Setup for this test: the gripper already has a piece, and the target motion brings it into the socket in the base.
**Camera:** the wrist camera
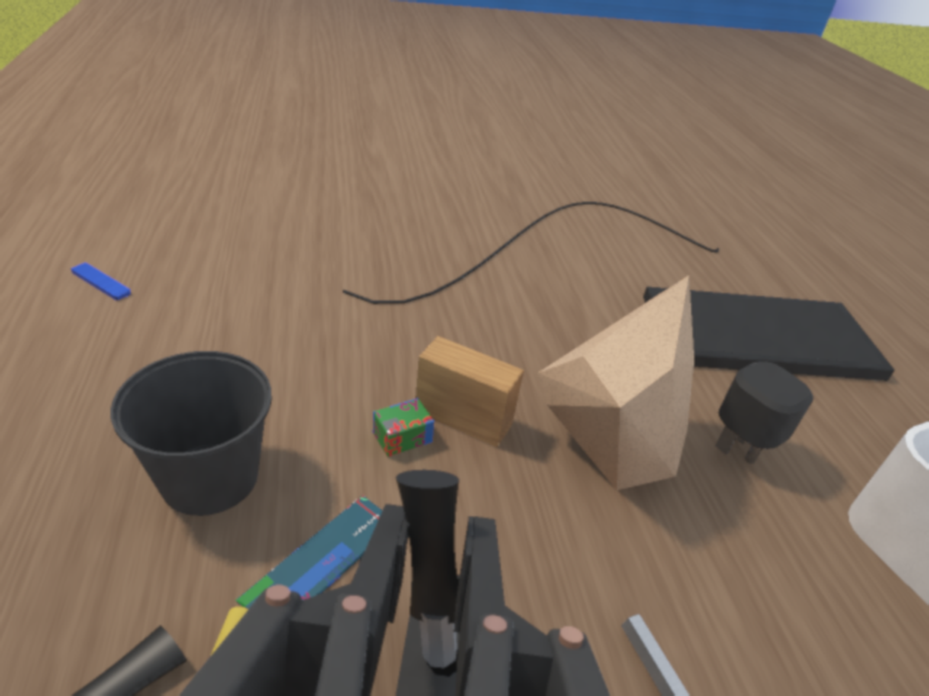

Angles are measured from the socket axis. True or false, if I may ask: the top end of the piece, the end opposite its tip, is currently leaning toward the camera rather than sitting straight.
False
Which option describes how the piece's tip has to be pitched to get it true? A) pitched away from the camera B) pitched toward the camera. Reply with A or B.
A
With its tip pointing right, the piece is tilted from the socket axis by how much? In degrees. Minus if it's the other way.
+10
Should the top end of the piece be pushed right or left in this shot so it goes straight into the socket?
Right.
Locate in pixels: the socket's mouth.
[444, 658]
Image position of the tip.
[440, 653]
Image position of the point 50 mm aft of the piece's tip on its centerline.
[430, 519]
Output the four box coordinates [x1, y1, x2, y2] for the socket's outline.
[427, 642, 461, 676]
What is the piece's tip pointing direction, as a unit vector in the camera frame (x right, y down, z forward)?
[0.03, 0.89, 0.46]
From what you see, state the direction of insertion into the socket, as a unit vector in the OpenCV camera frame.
[-0.11, 0.77, 0.63]
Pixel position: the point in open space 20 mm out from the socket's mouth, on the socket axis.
[450, 623]
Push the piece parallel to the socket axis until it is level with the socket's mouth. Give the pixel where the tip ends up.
[439, 659]
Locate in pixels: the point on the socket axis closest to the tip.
[445, 653]
